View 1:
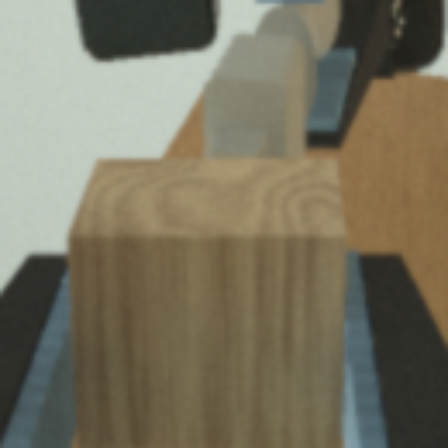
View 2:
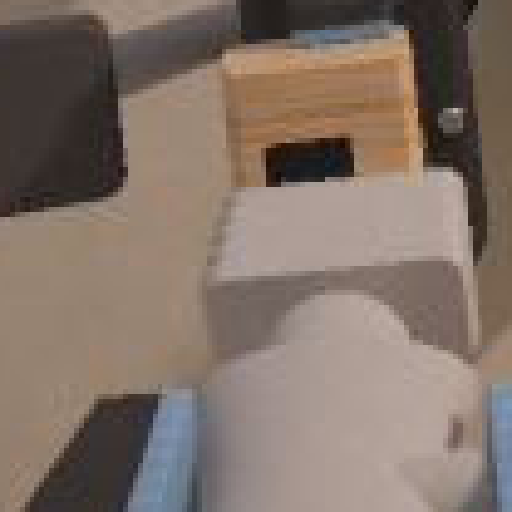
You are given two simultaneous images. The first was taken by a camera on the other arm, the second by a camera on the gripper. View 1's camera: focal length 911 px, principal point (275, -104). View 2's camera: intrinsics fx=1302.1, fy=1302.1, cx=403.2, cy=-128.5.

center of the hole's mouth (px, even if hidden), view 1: (227, 228)
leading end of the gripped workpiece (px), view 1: (235, 183)
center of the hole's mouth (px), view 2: (310, 171)
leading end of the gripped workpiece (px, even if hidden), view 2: (349, 206)
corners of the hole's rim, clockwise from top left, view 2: (261, 145), (351, 134), (358, 196), (269, 207)
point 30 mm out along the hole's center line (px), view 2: (298, 245)
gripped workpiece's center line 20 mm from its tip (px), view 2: (340, 310)
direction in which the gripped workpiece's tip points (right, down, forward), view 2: [0.00, -0.20, 0.98]
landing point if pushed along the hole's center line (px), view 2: (350, 165)
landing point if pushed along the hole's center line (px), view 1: (227, 267)
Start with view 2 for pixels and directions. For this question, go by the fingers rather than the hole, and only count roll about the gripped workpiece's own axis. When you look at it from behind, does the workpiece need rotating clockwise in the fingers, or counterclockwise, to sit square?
clockwise
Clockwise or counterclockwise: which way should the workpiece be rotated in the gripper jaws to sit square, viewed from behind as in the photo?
Clockwise
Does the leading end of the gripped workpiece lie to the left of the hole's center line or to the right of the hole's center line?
right
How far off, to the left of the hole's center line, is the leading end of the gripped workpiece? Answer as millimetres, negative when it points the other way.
-4.7
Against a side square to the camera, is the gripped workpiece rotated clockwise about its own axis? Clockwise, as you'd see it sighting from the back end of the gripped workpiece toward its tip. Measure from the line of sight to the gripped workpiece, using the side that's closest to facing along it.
no
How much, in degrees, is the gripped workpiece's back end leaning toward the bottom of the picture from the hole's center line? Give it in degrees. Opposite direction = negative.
12
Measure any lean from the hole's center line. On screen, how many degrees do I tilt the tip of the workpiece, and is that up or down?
12°, down
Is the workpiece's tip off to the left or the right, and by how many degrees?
The right, 2°
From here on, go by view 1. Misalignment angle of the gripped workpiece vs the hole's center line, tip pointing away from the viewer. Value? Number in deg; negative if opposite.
4
